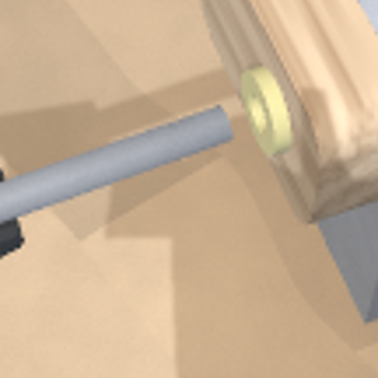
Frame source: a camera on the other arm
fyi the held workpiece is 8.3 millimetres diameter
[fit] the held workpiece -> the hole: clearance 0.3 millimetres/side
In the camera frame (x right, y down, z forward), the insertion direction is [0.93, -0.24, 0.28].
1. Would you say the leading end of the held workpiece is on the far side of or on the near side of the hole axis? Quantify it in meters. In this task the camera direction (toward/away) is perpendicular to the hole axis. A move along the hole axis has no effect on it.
Unclear from this view: somewhere between 0.0110 m to the near side and 0.0030 m to the far side. I'd look again from closer, or from another side.
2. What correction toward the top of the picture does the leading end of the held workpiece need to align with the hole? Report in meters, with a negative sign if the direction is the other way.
-0.0001
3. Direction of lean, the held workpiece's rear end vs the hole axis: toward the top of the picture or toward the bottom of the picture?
Down
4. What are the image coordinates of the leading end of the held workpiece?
[224, 123]
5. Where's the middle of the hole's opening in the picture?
[257, 113]
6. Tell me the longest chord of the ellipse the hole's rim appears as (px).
40
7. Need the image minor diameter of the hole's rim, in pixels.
10
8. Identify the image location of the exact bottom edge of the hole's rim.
[263, 132]
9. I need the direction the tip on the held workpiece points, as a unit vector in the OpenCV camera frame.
[0.91, -0.27, 0.30]
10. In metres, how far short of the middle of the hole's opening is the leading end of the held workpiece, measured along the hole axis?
0.0080 m
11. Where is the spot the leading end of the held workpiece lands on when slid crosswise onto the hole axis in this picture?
[225, 123]
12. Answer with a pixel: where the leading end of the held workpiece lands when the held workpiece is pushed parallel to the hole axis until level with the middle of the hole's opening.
[257, 113]
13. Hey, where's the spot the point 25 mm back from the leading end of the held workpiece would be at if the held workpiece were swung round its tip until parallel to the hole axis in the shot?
[118, 156]
